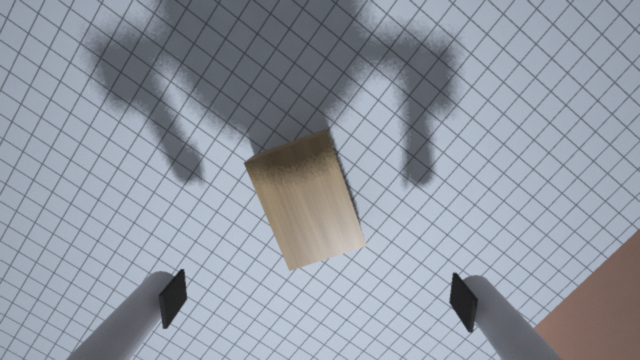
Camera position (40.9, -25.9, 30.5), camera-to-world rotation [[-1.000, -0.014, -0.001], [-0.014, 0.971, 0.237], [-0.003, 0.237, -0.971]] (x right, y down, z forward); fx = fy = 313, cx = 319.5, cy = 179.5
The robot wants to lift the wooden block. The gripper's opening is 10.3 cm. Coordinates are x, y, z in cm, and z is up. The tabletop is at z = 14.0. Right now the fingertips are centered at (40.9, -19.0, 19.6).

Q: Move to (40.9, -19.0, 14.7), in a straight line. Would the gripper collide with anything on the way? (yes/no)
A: no
